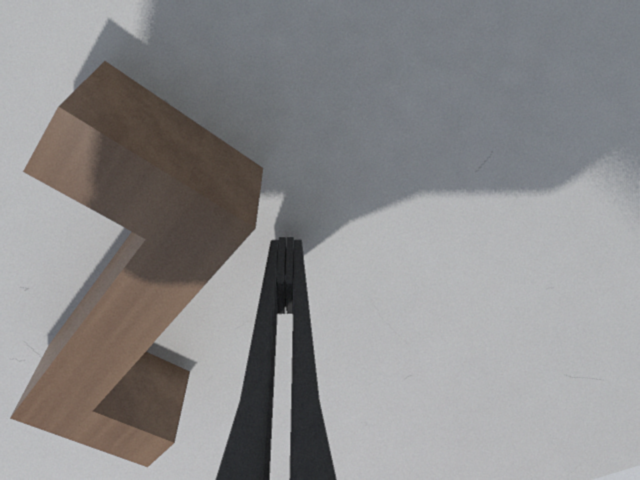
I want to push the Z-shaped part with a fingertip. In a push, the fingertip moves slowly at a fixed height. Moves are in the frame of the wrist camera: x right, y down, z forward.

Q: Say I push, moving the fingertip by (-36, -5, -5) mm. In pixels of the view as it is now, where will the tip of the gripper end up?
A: (151, 234)

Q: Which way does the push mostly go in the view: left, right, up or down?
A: left

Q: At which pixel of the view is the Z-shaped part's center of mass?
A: (130, 299)

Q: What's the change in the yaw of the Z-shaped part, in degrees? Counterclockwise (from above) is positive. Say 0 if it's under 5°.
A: 19
